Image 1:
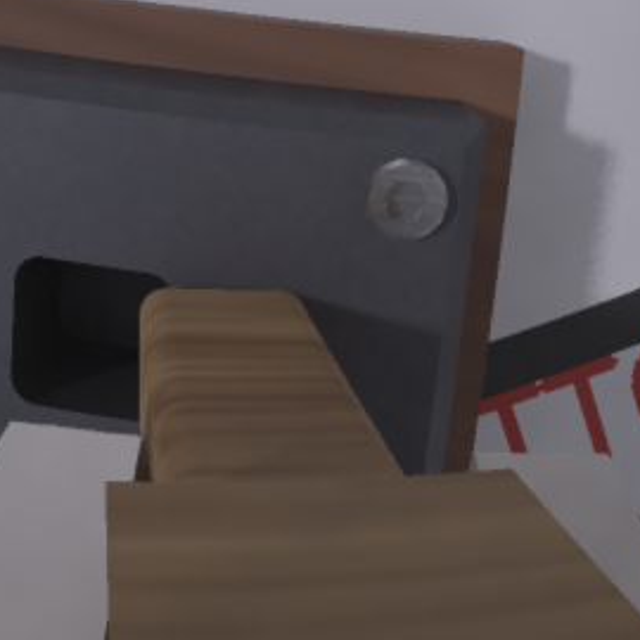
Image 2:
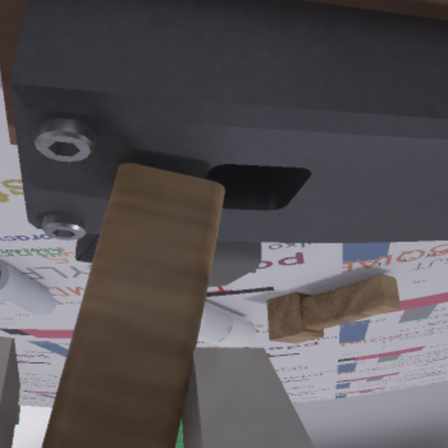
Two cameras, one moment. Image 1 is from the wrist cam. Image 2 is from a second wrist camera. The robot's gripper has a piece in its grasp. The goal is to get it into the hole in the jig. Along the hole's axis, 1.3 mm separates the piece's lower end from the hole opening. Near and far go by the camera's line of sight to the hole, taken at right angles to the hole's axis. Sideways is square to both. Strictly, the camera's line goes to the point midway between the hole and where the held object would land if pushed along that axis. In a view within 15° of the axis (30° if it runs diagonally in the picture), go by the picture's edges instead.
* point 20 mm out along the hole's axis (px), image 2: x=261, y=358
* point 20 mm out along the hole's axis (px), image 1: x=16, y=453

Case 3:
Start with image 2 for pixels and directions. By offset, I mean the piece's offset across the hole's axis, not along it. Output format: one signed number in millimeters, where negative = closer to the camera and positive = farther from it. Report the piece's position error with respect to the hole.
-2

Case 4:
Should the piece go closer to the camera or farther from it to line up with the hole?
Farther

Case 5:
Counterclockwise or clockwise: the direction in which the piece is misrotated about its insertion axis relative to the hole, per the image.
counterclockwise

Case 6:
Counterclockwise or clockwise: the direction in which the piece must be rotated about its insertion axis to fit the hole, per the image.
clockwise
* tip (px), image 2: x=167, y=195
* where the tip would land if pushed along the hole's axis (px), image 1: x=223, y=360
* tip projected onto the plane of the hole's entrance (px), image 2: x=167, y=184

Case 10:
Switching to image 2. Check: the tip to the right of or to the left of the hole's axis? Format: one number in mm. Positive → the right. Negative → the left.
-10

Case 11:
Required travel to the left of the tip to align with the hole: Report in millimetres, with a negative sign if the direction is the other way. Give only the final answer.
-10

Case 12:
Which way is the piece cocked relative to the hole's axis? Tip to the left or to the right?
right

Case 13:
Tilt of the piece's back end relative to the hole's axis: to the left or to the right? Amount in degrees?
11.1 degrees left
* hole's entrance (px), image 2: x=251, y=189
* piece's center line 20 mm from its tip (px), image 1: x=258, y=491

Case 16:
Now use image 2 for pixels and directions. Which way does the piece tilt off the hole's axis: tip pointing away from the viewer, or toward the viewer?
away
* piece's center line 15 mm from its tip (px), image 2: x=138, y=321
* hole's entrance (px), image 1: x=90, y=341
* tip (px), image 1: x=221, y=366
